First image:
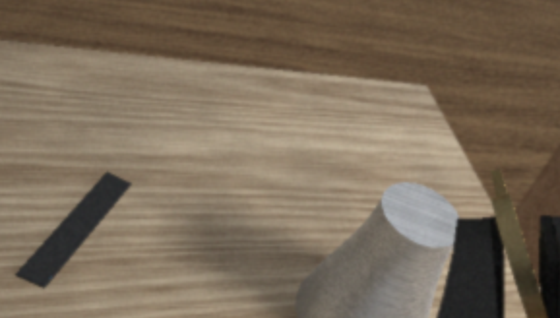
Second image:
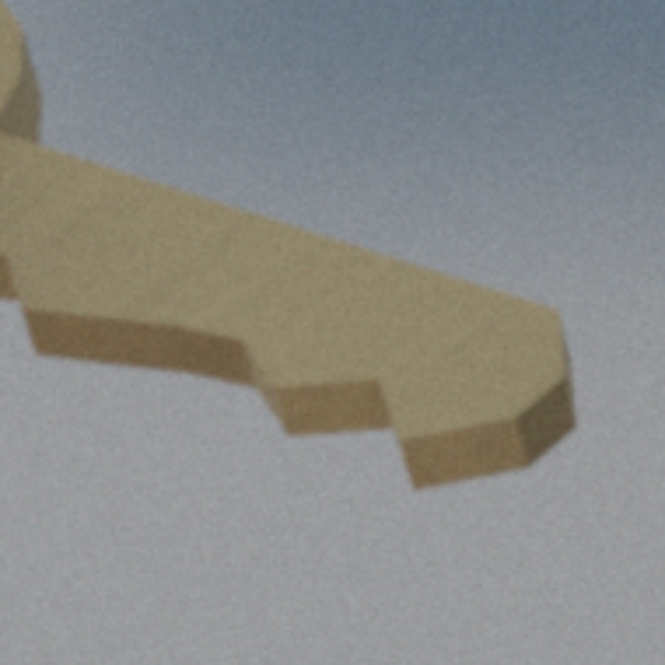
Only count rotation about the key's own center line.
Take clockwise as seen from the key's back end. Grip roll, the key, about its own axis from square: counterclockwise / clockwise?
Counterclockwise
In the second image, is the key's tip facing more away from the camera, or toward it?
Toward
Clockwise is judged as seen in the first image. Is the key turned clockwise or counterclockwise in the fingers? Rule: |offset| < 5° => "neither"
Counterclockwise
